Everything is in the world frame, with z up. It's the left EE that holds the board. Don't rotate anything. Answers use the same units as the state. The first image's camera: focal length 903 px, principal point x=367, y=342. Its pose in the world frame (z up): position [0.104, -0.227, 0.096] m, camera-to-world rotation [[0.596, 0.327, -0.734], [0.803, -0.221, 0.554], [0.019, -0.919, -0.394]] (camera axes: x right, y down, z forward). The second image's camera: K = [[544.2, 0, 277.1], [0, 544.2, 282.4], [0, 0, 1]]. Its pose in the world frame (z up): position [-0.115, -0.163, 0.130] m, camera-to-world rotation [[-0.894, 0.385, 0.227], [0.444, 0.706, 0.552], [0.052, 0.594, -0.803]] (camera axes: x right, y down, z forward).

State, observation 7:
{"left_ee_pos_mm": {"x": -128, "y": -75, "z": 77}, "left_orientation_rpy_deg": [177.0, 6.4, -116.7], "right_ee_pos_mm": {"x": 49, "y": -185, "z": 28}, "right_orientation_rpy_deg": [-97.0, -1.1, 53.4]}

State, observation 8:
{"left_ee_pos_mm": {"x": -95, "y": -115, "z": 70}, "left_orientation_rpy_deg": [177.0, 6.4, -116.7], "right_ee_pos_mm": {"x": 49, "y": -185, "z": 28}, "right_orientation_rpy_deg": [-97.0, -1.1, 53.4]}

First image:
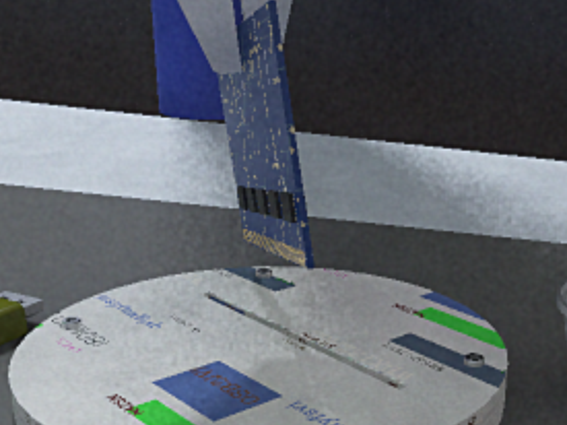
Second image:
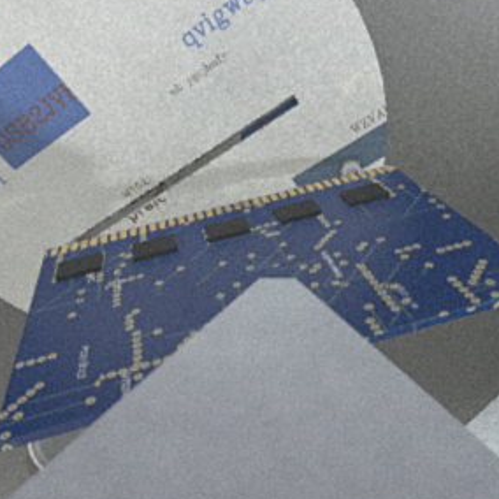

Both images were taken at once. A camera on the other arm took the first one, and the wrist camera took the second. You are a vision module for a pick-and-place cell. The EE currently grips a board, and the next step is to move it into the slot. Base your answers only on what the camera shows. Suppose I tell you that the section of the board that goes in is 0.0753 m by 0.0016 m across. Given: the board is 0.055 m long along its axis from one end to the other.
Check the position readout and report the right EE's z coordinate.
28 mm
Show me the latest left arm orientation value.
[177.0, 6.4, -116.7]
